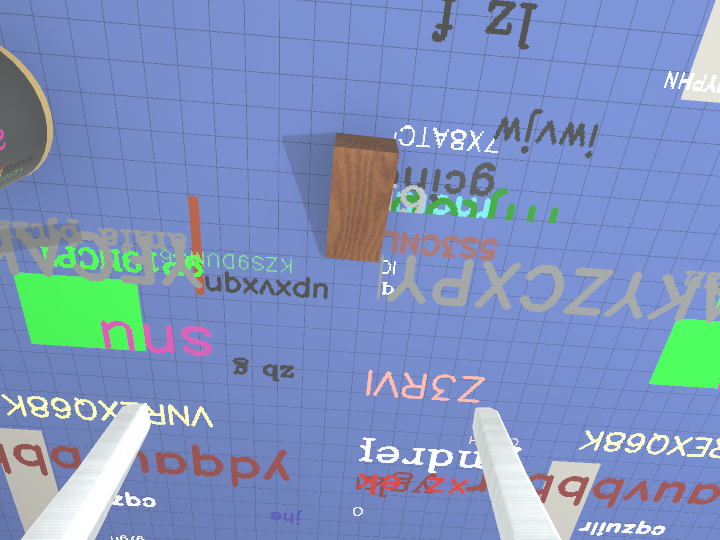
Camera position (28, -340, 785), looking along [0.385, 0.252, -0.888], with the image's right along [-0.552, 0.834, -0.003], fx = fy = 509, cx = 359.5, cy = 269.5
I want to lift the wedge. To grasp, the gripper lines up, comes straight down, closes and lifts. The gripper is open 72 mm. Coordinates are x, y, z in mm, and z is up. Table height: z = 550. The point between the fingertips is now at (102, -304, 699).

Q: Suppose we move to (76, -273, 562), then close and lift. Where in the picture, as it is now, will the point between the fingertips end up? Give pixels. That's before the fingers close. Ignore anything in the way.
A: (426, 193)

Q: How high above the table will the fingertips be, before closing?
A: 12 mm

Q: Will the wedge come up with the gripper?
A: No
